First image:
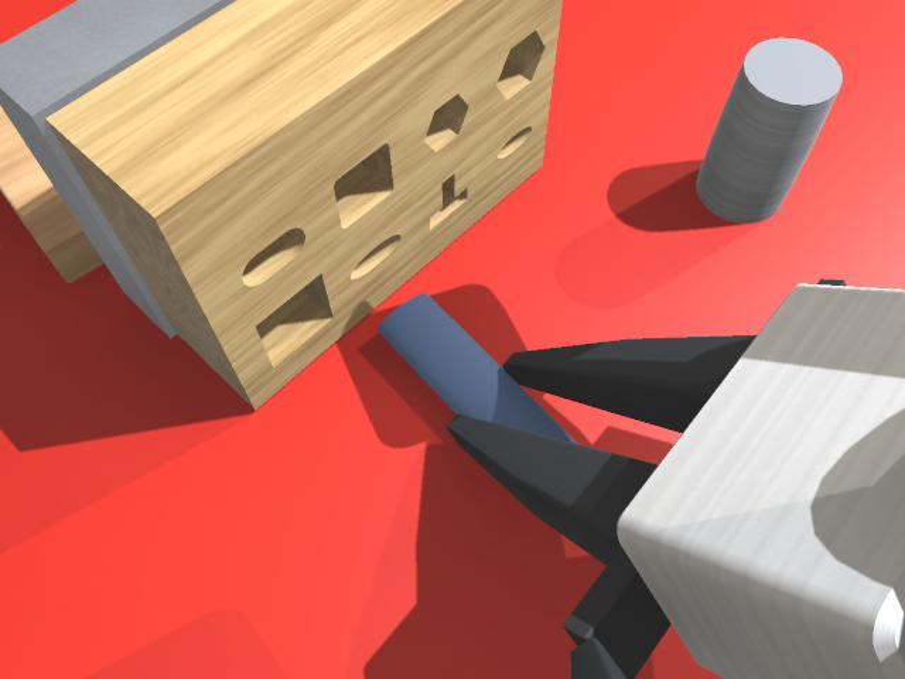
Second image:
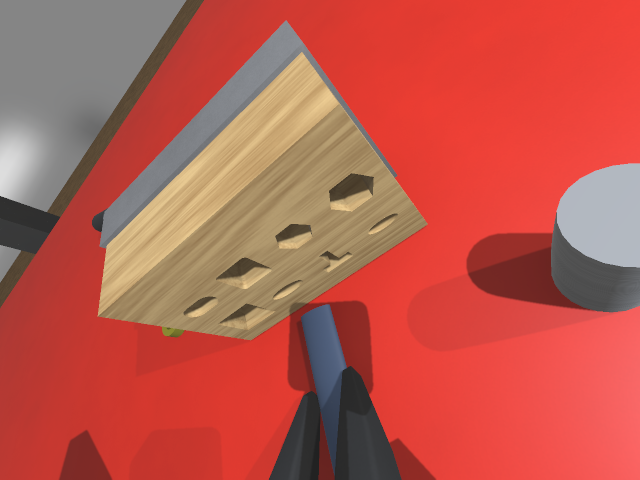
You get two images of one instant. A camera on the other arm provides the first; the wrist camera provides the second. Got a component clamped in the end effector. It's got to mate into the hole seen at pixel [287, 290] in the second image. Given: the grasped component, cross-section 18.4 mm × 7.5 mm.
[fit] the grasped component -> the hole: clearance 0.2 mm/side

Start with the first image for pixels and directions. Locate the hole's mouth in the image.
[376, 256]
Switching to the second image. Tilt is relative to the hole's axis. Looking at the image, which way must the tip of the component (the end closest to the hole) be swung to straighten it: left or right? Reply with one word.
left
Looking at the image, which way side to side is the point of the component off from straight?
Right
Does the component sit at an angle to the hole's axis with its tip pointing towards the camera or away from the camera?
towards
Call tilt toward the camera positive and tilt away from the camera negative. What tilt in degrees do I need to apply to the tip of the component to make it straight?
-3°
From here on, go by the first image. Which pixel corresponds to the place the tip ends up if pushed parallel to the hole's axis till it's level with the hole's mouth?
[382, 295]
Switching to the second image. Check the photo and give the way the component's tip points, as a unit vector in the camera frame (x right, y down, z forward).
[-0.23, -0.80, 0.55]
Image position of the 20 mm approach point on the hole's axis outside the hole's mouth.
[298, 327]
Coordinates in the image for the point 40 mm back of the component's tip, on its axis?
[335, 394]
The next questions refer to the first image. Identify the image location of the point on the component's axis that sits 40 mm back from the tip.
[496, 408]
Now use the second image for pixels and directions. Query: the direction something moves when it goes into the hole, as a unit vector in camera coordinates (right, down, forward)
[-0.31, -0.75, 0.59]
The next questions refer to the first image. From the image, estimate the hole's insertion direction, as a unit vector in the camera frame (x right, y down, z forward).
[-0.72, -0.60, 0.35]
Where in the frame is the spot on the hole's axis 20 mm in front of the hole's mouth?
[429, 299]
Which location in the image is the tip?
[402, 312]
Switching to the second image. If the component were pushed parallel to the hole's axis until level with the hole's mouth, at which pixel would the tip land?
[310, 298]
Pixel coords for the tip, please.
[315, 311]
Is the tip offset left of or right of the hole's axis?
right
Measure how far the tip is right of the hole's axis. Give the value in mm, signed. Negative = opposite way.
+10.0
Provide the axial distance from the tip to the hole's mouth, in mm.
8.1 mm
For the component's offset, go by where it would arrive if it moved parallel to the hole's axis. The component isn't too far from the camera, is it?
Yes, it is.
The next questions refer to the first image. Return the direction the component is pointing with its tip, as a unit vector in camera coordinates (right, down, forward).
[-0.65, -0.66, 0.38]
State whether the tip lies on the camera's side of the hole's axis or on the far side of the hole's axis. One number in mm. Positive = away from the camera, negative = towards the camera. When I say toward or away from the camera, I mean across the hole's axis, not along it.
+18.1
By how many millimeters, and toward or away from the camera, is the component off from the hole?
18.1 mm away from the camera.
